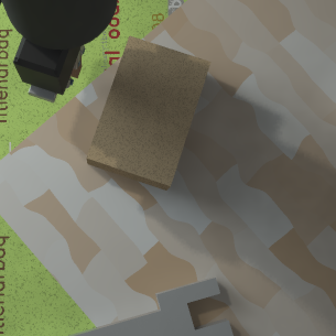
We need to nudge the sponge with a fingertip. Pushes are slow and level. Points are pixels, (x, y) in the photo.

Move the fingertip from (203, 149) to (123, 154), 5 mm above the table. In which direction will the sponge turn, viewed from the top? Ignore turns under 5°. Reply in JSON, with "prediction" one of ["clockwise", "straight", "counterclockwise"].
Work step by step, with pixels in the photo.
In the photo, it goes mostly left.
The center of mass is at (148, 113).
The push's line passes below the center of mass.
Pushing left, below the center of mass, turns it clockwise.
Answer: {"prediction": "clockwise"}
